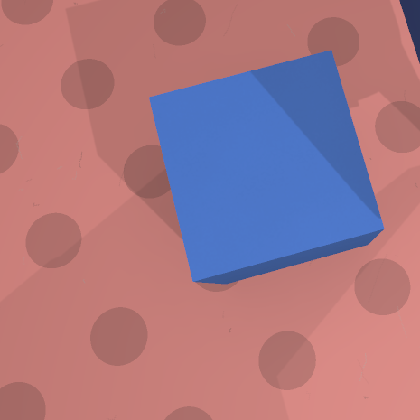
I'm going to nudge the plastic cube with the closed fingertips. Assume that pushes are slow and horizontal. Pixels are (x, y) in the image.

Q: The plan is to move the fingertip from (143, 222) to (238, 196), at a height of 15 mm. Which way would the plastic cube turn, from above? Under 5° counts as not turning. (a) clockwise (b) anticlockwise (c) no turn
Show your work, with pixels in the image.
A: In the image, it goes mostly right.
The center of mass is at (272, 180). Projected to the push's height, it's at (275, 187).
The push's line passes through the center of mass.
Pushing right, through the center of mass, slides it with almost no turn.
Answer: c
